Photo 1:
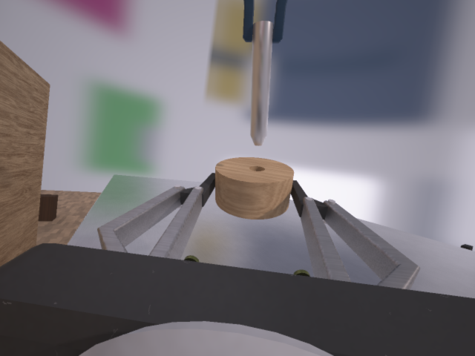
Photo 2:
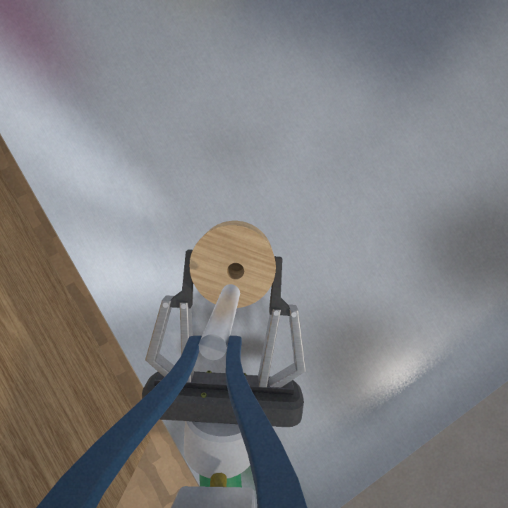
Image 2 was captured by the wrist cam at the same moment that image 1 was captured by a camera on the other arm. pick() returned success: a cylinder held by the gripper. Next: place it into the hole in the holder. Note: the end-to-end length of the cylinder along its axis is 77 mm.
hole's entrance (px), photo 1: [257, 168]
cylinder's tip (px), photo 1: [258, 145]
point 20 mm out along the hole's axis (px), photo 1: [259, 145]
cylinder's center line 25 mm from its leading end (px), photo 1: [259, 111]
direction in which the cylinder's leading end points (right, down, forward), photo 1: [0.00, 0.93, 0.37]
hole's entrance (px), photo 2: [235, 271]
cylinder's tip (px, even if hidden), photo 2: [232, 289]
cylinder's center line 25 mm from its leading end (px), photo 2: [227, 303]
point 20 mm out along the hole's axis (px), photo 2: [234, 279]
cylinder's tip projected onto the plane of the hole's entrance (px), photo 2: [234, 279]
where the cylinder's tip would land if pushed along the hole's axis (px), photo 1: [255, 171]

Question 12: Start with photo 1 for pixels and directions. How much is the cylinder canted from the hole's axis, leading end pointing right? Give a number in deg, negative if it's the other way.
3

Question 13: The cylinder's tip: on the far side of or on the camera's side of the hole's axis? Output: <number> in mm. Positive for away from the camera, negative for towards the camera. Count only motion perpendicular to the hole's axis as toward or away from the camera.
-7.2

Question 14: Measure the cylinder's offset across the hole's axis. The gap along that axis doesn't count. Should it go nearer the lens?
No
